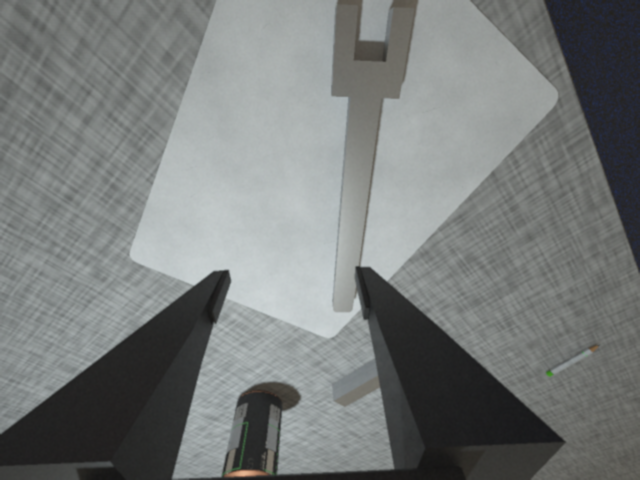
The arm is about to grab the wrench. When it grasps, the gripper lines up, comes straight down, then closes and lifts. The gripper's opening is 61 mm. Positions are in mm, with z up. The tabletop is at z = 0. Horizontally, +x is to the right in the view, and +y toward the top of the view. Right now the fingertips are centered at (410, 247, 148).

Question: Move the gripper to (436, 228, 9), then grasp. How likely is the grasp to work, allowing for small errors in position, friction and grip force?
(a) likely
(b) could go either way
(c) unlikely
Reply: c
